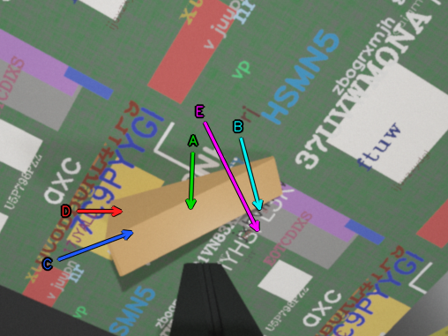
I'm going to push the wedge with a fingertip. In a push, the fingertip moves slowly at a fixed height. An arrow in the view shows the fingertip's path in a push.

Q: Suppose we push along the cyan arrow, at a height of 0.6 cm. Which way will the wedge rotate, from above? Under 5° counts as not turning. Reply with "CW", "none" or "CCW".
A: CW
